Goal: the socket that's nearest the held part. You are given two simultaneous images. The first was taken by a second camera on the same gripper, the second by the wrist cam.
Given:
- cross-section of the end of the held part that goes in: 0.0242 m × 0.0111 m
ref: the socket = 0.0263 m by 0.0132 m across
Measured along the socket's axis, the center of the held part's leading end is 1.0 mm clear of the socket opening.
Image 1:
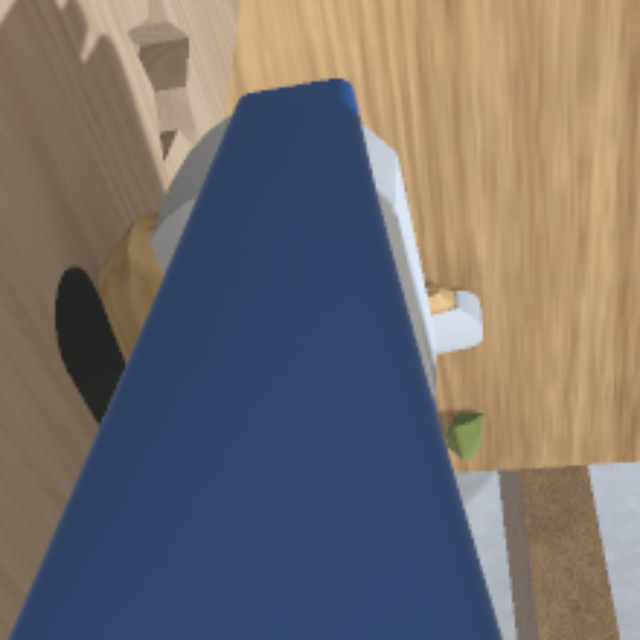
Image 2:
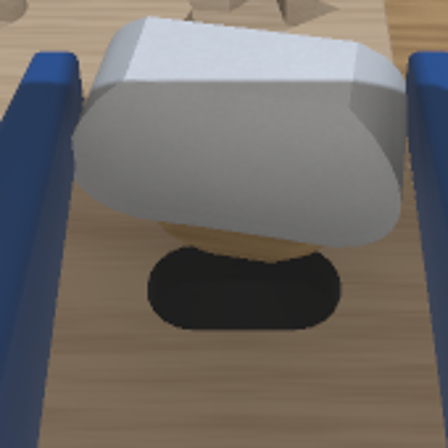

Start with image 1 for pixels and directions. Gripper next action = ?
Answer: Turn the held part 10 degrees counterclockwise, as seen from its back end. Move the held part 5 mm down in the image and 5 mm towards the camera. Then guide it straight in.

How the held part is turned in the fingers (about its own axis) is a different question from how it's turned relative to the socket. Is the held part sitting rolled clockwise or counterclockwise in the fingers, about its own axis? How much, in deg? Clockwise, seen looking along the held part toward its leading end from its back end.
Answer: Clockwise, 10 degrees

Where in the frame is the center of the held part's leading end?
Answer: (120, 314)

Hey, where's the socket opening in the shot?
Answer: (101, 364)

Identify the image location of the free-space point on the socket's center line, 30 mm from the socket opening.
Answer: (363, 328)

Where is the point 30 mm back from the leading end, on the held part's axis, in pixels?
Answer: (372, 280)

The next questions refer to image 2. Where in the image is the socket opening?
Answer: (244, 286)

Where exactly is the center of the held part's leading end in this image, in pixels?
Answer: (243, 238)

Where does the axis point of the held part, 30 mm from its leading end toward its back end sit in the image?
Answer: (243, 89)

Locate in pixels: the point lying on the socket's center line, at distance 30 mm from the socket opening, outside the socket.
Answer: (243, 137)

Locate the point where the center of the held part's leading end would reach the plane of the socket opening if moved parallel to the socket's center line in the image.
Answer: (243, 242)

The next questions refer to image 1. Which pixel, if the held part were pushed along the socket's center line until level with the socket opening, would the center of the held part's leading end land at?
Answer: (112, 316)
